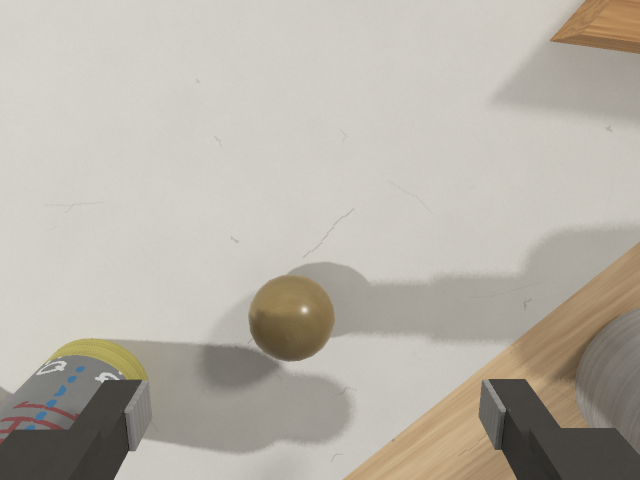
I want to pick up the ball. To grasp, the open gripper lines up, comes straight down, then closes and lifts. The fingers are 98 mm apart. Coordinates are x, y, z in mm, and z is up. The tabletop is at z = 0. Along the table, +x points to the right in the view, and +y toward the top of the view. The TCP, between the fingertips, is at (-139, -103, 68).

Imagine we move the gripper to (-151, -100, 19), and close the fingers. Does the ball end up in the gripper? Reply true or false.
true

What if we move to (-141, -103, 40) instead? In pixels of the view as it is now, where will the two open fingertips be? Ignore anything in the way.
(169, 352) and (449, 352)

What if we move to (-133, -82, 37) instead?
(189, 294) and (474, 293)

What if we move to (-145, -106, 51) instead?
(149, 375) and (445, 375)

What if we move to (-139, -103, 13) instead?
(193, 319) and (437, 319)

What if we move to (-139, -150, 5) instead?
(204, 409) and (427, 409)

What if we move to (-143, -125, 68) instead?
(143, 460) and (460, 459)

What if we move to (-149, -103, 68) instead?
(116, 398) and (445, 397)

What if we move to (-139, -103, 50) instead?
(168, 366) and (462, 366)
